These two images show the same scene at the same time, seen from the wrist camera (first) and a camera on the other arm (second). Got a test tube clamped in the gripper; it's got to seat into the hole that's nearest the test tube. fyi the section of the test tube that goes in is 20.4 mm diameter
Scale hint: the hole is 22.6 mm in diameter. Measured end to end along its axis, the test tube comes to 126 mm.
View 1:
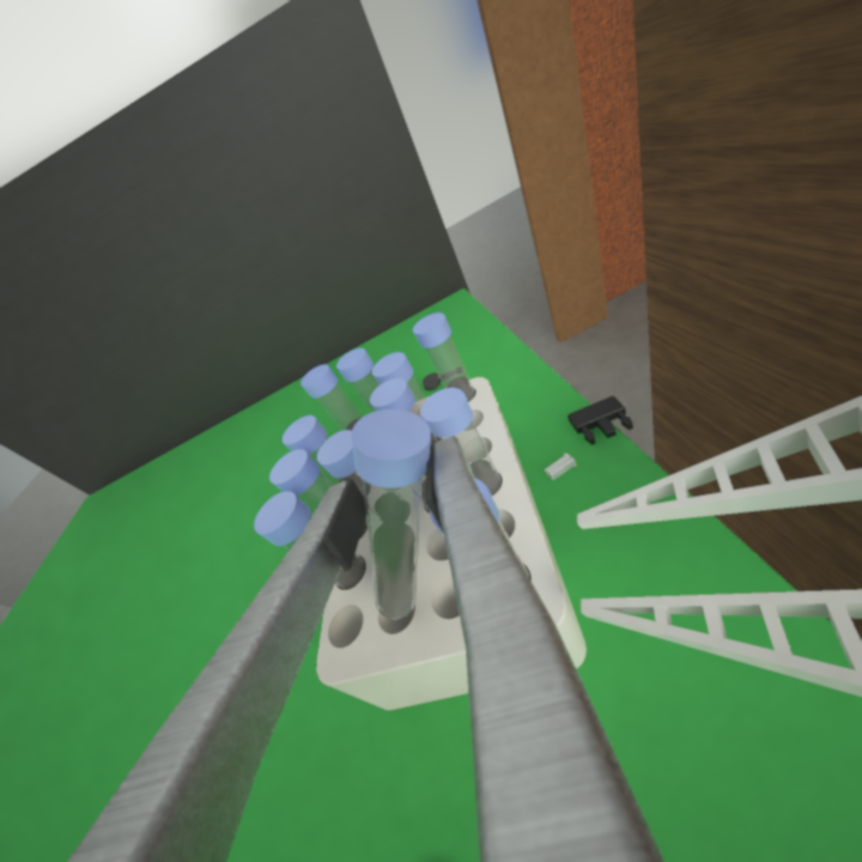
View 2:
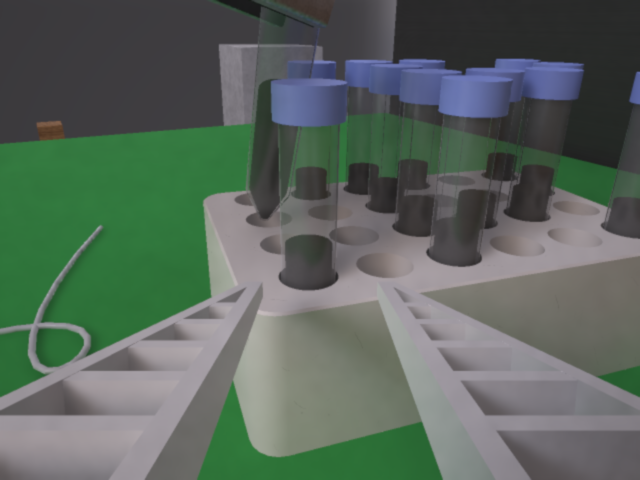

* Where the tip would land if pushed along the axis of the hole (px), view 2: (264, 219)
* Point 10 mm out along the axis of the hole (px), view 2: (268, 199)
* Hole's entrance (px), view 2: (269, 218)
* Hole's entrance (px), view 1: (396, 611)
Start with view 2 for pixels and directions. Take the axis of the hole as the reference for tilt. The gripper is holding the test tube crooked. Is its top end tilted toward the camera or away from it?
toward
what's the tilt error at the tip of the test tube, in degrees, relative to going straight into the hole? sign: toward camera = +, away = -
-26°
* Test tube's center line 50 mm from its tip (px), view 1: (394, 563)
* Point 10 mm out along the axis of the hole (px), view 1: (387, 604)
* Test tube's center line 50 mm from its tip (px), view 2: (275, 133)
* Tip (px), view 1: (395, 614)
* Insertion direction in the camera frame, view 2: [-0.01, 0.92, 0.39]
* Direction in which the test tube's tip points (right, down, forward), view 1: [-0.05, 0.77, 0.64]
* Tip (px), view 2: (264, 217)
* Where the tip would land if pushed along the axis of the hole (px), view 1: (397, 615)
